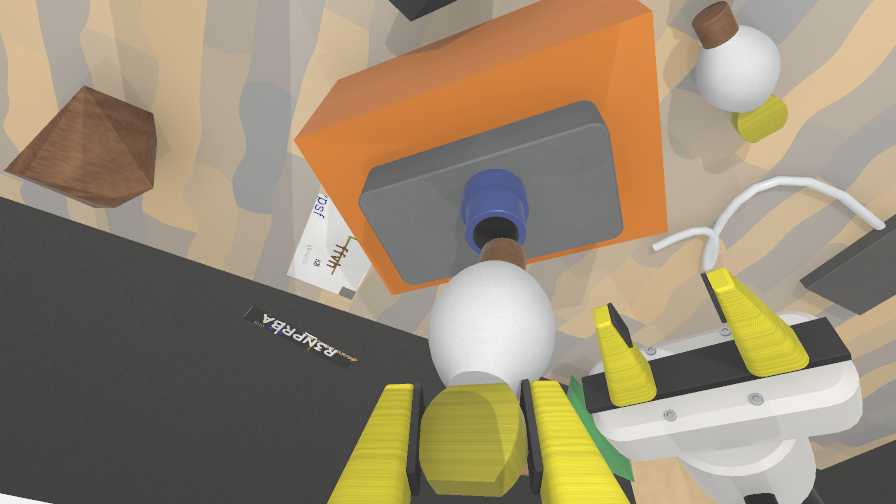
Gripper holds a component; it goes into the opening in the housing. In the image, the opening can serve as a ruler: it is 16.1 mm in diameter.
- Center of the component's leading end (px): (503, 255)
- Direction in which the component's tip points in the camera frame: [0.20, -0.59, 0.78]
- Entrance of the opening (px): (495, 235)
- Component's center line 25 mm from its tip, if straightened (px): (507, 312)
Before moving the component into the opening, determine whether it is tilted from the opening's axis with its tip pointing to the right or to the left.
Right
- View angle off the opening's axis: 38°
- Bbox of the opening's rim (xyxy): [472, 216, 518, 253]
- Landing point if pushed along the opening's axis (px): (502, 235)
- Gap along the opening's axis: 11 mm
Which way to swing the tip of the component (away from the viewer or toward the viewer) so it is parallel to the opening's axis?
Toward
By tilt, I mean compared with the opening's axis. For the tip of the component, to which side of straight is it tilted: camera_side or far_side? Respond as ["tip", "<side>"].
["tip", "far_side"]
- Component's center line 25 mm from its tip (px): (494, 308)
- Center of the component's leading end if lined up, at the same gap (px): (496, 255)
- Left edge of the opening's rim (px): (472, 236)
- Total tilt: 9°
